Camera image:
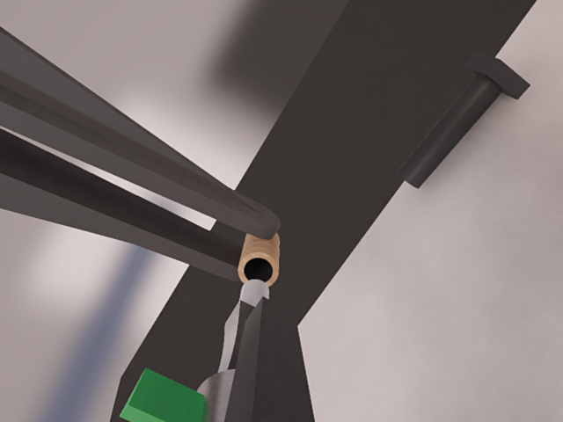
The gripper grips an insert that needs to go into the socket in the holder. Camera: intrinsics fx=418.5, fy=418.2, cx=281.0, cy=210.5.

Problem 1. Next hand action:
It's lined up and straight, so guide it straight in.
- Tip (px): (255, 291)
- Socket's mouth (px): (258, 270)
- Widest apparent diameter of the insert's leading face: 27 px
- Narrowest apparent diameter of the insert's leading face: 24 px
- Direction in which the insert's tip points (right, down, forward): [0.01, -0.31, 0.95]
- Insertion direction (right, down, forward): [0.01, -0.31, 0.95]
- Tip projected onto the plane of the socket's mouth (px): (258, 271)
